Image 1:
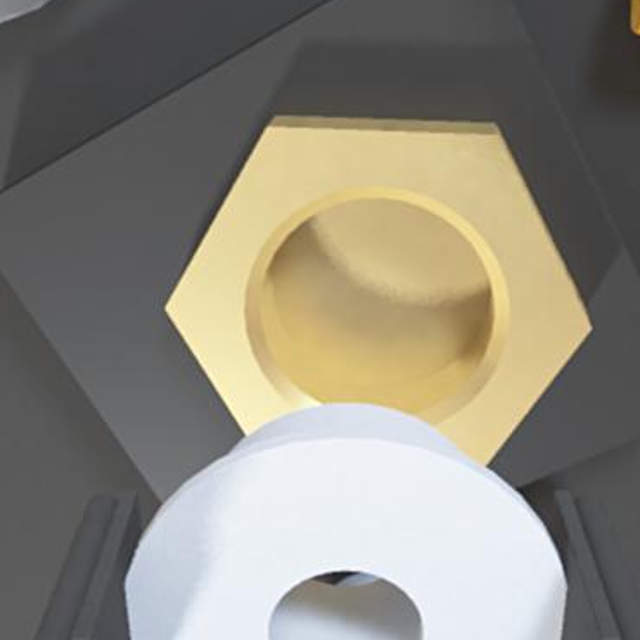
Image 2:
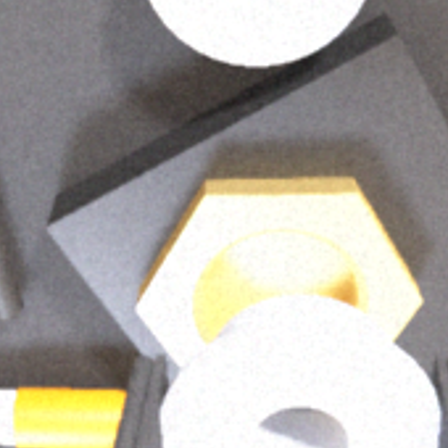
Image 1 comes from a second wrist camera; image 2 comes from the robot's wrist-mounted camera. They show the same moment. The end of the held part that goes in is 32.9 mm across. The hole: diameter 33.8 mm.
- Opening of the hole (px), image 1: (375, 318)
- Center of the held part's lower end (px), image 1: (345, 531)
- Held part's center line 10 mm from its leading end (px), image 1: (345, 583)
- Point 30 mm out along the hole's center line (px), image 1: (360, 409)
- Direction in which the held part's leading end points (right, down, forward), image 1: [0.00, -0.46, 0.89]
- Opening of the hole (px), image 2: (280, 306)
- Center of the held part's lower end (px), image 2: (300, 377)
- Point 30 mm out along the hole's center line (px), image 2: (291, 393)
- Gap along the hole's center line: 39.5 mm
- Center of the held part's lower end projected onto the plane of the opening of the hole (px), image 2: (284, 262)
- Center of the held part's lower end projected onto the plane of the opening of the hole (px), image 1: (368, 388)

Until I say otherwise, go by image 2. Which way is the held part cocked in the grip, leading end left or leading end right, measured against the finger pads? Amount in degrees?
0°

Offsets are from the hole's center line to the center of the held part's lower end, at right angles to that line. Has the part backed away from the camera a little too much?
No

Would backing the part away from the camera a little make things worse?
No

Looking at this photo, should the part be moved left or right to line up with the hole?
It should be moved left.

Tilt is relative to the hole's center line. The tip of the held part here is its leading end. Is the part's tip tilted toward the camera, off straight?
No.

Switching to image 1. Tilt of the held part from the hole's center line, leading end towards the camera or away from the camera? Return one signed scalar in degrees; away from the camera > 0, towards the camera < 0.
-1
